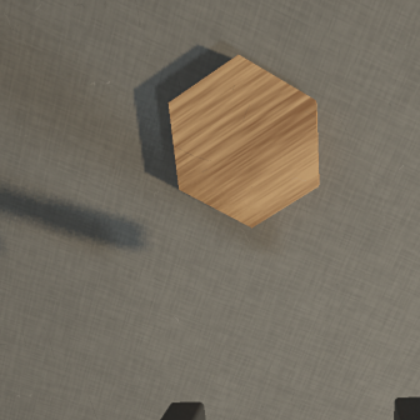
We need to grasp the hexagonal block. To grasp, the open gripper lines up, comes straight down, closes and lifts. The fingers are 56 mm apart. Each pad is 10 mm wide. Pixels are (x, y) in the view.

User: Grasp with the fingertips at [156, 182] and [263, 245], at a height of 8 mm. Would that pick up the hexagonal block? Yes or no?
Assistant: No
